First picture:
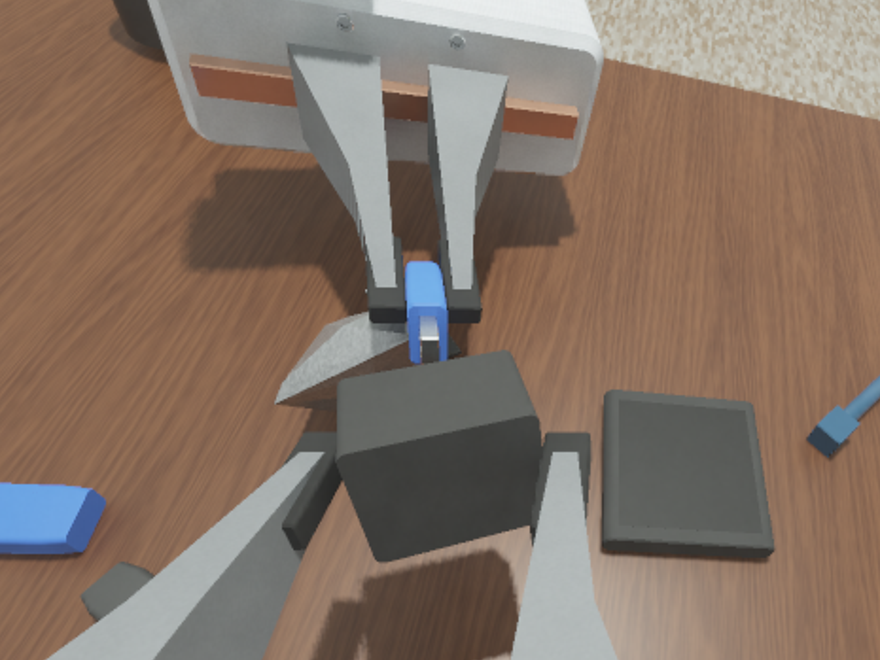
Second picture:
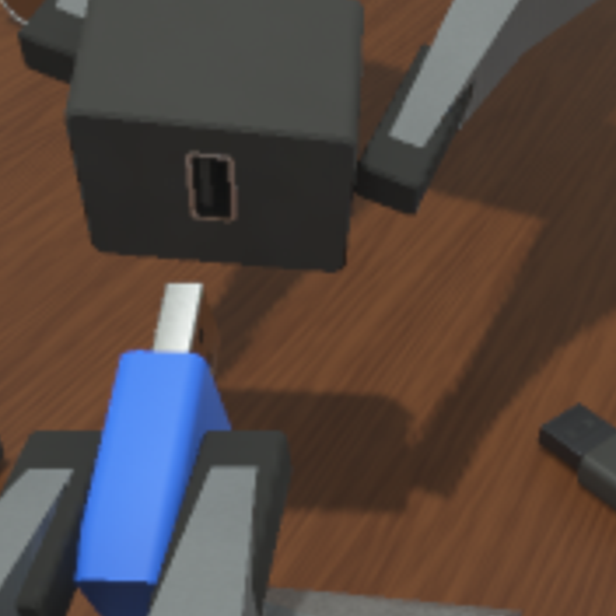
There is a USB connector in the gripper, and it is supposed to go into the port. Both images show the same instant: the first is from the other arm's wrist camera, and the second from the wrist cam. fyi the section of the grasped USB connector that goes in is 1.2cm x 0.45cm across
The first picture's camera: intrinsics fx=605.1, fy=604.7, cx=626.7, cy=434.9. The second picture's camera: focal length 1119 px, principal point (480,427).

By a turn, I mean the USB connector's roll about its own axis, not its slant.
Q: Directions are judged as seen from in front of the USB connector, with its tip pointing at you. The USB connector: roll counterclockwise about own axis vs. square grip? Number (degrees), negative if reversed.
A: +1
